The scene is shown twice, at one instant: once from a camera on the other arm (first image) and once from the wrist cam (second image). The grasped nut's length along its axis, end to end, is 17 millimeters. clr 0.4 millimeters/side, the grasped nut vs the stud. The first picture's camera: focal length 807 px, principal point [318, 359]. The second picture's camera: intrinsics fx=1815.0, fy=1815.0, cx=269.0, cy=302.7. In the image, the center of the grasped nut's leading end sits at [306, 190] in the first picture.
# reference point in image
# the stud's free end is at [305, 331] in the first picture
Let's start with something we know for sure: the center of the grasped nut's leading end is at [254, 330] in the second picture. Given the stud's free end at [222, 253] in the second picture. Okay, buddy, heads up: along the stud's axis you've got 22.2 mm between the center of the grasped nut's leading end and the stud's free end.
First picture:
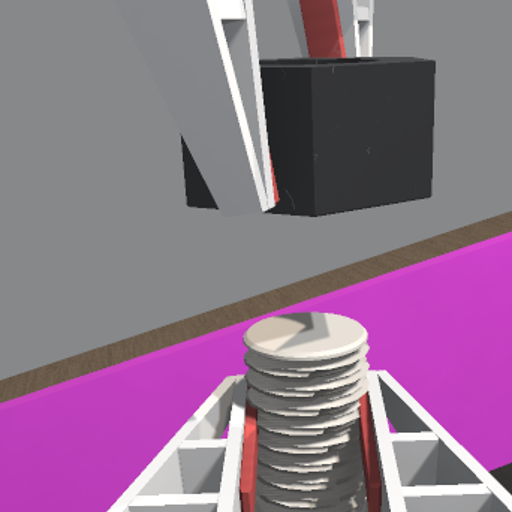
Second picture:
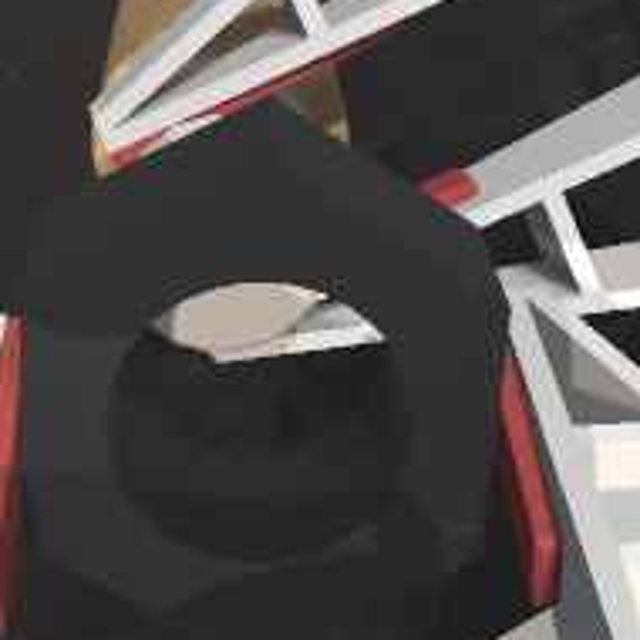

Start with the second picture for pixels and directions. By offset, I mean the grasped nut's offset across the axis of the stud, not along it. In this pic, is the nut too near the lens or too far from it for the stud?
Too near
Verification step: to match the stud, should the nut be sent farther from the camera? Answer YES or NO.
YES
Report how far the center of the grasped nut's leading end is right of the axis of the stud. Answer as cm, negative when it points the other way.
0.24
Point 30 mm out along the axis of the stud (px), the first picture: [298, 131]
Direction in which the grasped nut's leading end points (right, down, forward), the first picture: [0.02, 0.93, 0.38]
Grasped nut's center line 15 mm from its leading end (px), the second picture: [259, 414]
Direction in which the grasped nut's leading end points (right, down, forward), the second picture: [-0.03, -0.37, 0.93]
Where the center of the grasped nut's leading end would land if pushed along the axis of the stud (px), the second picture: [248, 232]
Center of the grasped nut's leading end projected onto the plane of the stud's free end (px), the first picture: [310, 337]
